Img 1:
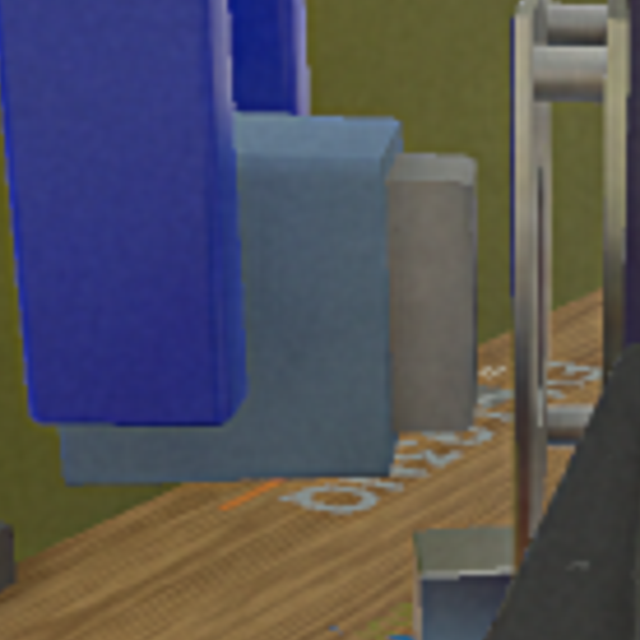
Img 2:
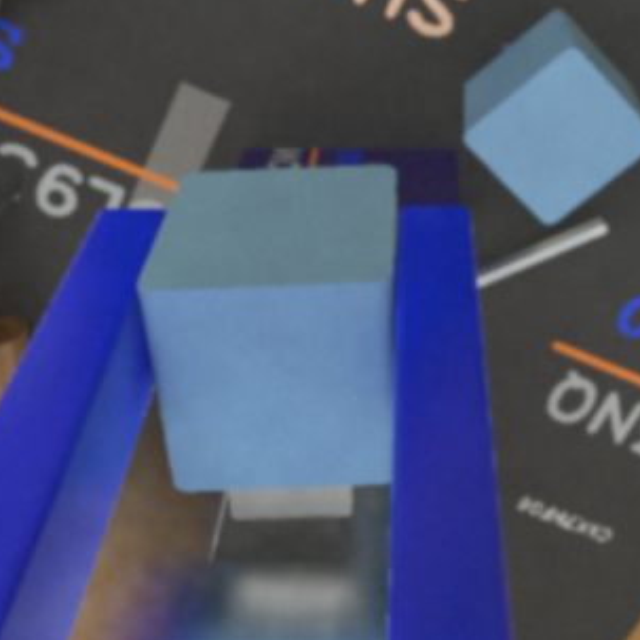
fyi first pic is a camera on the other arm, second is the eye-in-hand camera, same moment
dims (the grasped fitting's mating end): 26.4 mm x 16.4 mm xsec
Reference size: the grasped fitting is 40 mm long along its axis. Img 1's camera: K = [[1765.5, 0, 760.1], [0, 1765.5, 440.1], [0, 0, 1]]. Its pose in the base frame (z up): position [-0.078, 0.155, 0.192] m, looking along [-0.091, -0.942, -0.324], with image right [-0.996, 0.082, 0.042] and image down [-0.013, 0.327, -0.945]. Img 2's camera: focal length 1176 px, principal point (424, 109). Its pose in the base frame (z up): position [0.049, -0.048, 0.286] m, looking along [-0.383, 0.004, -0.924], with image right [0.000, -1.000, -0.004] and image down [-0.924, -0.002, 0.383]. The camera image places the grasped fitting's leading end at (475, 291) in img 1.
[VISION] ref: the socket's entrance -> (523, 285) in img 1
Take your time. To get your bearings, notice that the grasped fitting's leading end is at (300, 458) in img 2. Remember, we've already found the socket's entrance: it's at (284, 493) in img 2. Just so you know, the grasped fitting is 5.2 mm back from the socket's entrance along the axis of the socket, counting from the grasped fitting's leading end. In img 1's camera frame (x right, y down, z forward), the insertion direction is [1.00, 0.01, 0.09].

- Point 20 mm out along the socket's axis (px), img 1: (329, 281)
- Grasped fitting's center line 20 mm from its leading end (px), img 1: (282, 289)
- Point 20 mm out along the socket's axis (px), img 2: (277, 380)
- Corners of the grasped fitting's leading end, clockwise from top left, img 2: (258, 408), (357, 404), (349, 516), (236, 520)
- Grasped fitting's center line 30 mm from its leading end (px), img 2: (283, 283)
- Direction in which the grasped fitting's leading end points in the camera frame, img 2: [0.04, 0.92, 0.38]
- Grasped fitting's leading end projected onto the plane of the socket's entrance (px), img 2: (302, 486)
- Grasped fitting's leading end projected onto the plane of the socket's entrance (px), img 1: (524, 292)
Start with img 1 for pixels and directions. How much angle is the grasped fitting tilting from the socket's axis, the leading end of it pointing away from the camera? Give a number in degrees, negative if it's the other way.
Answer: 2
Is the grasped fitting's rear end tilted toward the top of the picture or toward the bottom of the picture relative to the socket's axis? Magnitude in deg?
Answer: Down, 1°
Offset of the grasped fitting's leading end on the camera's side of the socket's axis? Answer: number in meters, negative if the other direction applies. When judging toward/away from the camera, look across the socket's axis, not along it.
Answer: -0.0028
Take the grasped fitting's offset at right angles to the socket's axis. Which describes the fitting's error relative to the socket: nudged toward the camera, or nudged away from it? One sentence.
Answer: It's nudged away from the camera.
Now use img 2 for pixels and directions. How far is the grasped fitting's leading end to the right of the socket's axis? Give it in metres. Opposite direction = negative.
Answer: 0.0027
